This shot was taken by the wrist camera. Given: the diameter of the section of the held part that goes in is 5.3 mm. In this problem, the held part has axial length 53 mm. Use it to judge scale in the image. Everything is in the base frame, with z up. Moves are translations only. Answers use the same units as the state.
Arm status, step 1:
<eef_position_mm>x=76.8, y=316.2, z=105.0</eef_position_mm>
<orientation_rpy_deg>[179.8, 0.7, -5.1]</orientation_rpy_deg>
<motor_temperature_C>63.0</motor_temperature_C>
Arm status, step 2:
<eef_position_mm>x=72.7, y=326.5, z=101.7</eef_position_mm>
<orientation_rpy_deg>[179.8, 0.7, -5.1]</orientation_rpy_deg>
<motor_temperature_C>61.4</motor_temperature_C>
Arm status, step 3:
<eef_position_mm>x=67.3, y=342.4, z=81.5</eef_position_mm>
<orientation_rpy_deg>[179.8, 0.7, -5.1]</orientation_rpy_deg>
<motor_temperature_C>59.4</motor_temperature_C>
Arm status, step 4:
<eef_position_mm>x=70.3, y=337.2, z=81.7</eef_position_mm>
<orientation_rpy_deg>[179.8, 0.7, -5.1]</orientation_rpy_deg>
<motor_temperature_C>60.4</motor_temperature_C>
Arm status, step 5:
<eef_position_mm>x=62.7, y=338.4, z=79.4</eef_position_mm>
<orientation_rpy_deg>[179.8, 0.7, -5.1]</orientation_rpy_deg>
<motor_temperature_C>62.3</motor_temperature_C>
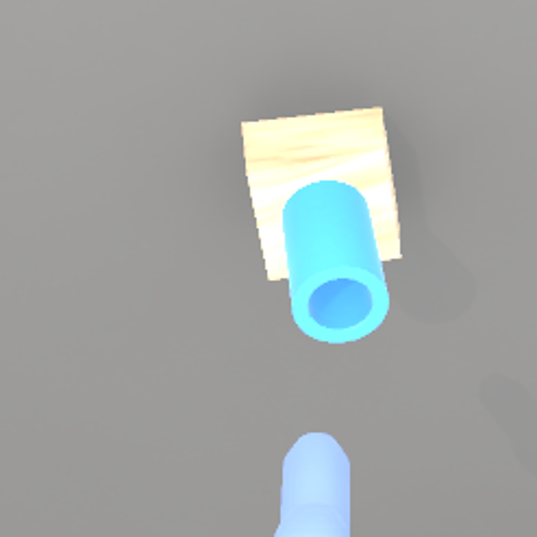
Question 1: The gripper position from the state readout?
x=62.7, y=338.4, z=79.4
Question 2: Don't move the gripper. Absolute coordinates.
x=62.7, y=338.4, z=79.4
